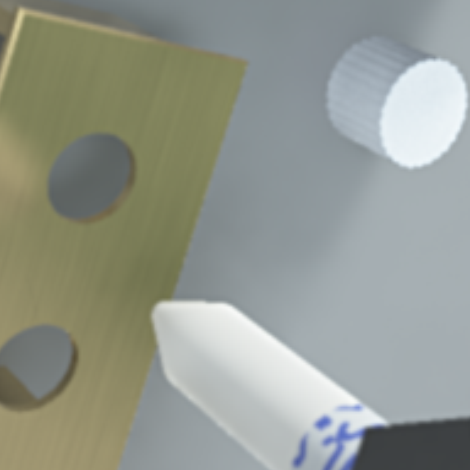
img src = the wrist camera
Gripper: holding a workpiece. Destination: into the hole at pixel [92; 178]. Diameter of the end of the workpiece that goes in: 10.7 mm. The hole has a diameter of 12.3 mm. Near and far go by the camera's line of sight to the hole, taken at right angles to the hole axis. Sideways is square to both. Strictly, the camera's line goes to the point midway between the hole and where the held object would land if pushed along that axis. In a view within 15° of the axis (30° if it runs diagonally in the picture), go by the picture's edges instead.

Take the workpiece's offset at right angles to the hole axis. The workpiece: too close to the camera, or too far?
Too far
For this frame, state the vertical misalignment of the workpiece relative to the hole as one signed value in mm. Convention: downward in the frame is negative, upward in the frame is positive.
-7.7 mm
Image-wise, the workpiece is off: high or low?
Low
